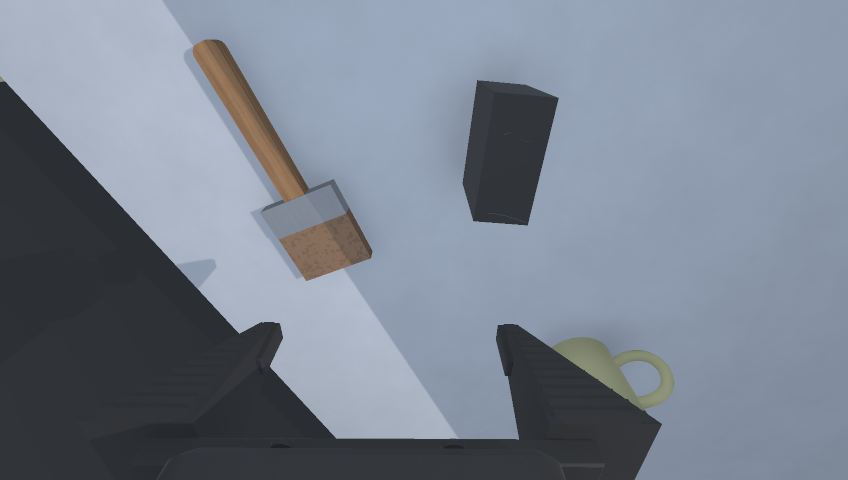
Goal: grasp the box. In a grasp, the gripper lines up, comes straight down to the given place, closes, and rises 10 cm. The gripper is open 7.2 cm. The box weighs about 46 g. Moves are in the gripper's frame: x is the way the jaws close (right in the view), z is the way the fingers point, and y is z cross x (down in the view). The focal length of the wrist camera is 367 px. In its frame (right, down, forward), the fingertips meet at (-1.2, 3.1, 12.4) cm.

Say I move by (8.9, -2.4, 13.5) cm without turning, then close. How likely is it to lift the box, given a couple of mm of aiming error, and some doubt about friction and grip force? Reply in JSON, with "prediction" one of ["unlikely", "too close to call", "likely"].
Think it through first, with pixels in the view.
Open fingertips: (489, 154) and (603, 155)
Their height above the table: 5.0 cm
Way in: a finger hits the box at (492, 168).
Answer: {"prediction": "unlikely"}
